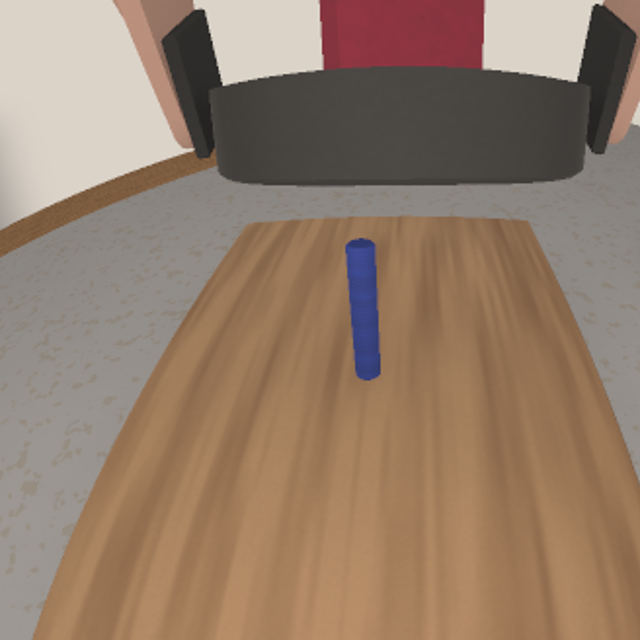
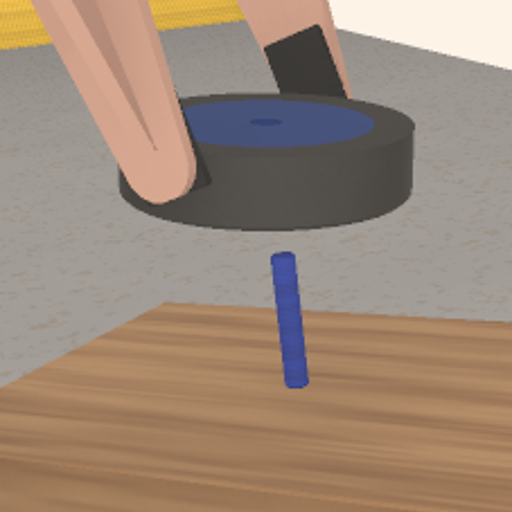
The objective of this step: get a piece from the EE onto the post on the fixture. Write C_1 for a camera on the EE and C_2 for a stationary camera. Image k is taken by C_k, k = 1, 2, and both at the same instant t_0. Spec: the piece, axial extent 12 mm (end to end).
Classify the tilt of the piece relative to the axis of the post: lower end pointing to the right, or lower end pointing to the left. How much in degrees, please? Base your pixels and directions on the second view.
Left, 6 deg
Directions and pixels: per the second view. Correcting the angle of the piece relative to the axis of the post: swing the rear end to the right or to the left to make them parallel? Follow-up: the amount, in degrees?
Left, 6 deg
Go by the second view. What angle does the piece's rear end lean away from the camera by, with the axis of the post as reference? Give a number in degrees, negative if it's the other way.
-4
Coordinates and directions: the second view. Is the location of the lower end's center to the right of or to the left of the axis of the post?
Left
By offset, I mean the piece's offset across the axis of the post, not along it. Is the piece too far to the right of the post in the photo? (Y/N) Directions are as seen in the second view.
N
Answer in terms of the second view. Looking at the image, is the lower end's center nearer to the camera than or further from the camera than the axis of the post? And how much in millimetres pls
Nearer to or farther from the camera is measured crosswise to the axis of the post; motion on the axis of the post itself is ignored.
Nearer, 6.4 mm
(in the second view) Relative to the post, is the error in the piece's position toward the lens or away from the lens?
Toward the lens
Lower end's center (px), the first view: x=400, y=156
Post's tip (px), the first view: x=360, y=243
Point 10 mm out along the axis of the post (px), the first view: x=356, y=182
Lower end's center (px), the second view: x=266, y=190
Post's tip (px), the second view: x=282, y=254
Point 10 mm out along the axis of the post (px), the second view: x=276, y=201
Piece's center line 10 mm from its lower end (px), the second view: x=266, y=134
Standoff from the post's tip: 13.4 mm
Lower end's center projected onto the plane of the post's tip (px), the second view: x=274, y=263
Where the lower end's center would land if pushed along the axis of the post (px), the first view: x=401, y=237
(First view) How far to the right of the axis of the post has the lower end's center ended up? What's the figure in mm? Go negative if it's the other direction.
6.4
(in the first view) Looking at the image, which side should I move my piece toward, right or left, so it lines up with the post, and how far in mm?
Left, 6.4 mm
